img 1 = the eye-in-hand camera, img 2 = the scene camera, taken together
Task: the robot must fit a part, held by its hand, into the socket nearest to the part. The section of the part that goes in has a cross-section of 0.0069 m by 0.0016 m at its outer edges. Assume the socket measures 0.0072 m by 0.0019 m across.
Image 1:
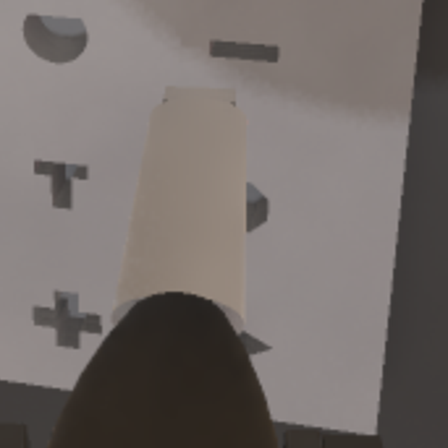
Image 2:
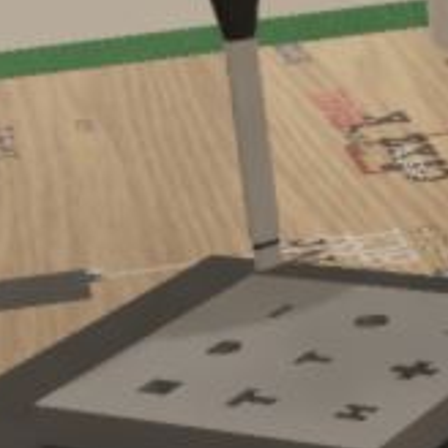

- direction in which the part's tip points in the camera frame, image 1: [0.08, -0.36, 0.93]
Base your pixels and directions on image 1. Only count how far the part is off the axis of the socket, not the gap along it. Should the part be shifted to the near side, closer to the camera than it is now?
Yes
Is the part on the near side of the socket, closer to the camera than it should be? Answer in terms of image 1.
No
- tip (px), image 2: [269, 266]
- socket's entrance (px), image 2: [280, 311]
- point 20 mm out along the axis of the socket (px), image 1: [211, 149]
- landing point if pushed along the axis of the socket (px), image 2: [274, 316]
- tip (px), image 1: [200, 94]
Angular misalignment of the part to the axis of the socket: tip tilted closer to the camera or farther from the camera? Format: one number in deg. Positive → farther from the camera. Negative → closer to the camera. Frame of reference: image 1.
8.8
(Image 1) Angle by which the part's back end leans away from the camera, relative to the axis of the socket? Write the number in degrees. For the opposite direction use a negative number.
-8.8
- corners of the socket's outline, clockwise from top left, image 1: [209, 39], [279, 46], [278, 62], [209, 56]
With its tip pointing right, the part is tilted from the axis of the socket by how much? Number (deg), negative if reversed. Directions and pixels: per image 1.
-5.6
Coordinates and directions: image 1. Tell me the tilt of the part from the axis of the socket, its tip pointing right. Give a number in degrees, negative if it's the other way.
-5.6
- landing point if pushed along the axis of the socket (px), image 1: [216, 51]
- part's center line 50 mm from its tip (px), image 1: [169, 396]
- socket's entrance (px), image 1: [243, 51]
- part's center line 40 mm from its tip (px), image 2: [241, 47]
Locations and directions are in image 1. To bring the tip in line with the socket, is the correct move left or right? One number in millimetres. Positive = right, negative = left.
2.7
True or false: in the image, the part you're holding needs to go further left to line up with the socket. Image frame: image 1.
False
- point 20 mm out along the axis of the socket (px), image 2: [270, 208]
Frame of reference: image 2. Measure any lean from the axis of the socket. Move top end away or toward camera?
toward
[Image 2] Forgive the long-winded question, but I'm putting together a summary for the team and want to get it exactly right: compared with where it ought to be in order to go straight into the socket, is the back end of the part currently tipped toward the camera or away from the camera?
Away
